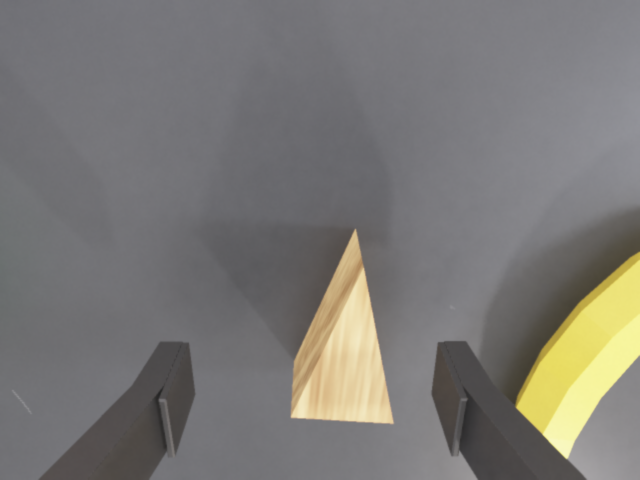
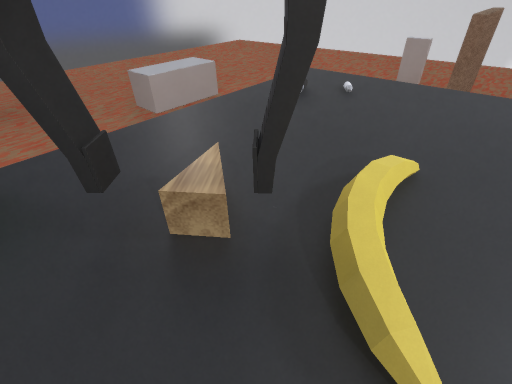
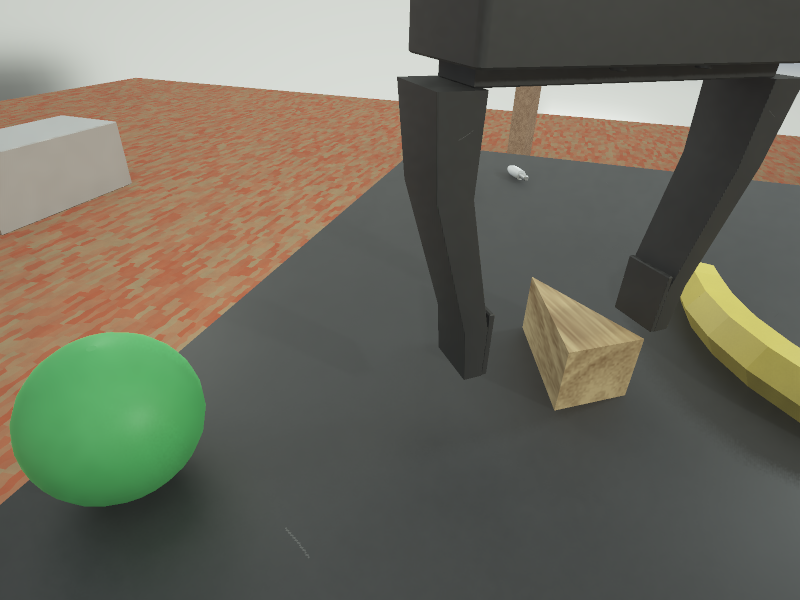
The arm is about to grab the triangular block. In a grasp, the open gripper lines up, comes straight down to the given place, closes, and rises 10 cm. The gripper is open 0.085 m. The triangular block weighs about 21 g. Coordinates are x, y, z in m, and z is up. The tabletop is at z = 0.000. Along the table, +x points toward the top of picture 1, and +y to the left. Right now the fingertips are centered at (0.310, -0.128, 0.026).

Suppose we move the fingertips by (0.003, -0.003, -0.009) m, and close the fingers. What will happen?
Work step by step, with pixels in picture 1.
Open fingertips: (204, 346) and (436, 345)
Their height above the table: 0.017 m
Way in: clear.
The fingers overlap it by 0.014 m from their tips.
Width at the pads: 0.031 m
Once gripped, the pads press on it about 15° from head-on.
Weight: about 21 g
Center of mass: (345, 346), 0.001 m horizontally from the middle of where it's gripped
The pads can hold that.
Answer: It's held firmly, and lifts cleanly.

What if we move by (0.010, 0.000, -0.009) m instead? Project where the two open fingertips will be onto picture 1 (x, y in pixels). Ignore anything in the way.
(195, 329) and (430, 329)
